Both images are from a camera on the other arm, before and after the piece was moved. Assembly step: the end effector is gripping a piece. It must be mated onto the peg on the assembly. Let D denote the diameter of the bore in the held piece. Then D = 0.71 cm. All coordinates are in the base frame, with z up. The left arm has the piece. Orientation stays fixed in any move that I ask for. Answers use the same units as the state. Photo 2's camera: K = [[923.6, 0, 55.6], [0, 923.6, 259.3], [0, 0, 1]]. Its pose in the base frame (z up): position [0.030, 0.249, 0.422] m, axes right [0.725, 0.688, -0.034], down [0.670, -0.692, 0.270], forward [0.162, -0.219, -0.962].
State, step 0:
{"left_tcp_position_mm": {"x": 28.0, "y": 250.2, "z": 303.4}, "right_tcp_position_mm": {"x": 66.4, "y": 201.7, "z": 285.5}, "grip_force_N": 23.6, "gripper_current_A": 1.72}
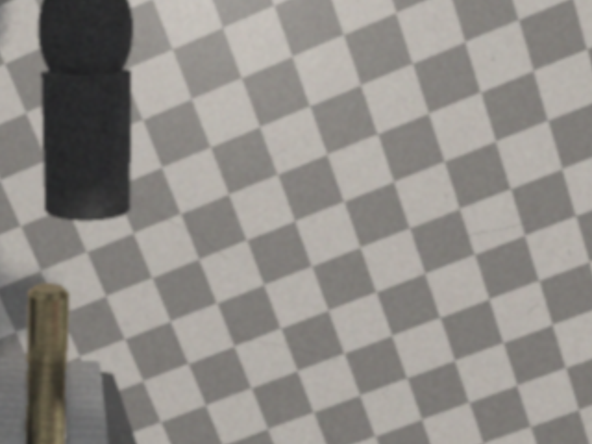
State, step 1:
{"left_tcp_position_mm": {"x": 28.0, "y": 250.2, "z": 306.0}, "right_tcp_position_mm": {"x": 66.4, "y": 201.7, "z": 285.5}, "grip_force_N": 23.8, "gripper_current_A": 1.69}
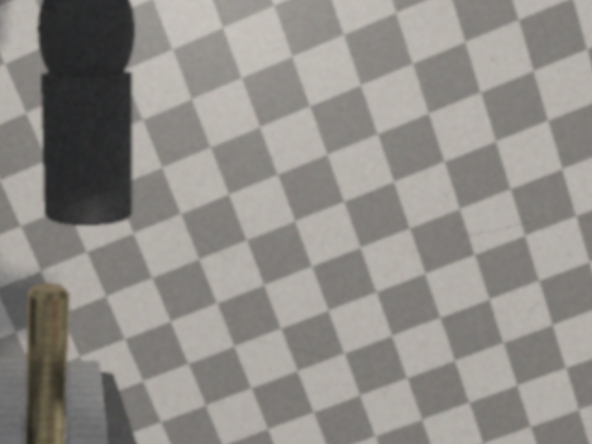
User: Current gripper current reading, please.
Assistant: 1.69 A

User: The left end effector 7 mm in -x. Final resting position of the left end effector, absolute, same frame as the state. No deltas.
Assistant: {"x": 21.0, "y": 250.2, "z": 306.0}
